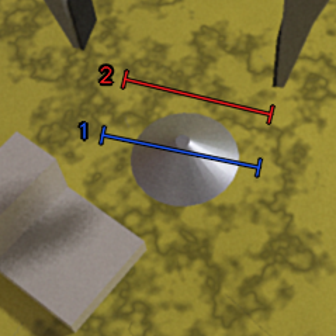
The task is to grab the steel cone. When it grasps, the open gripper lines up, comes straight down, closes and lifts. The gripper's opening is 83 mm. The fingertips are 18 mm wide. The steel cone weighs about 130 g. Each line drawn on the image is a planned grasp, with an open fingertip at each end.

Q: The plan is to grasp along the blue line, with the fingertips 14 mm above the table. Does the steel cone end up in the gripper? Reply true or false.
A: false
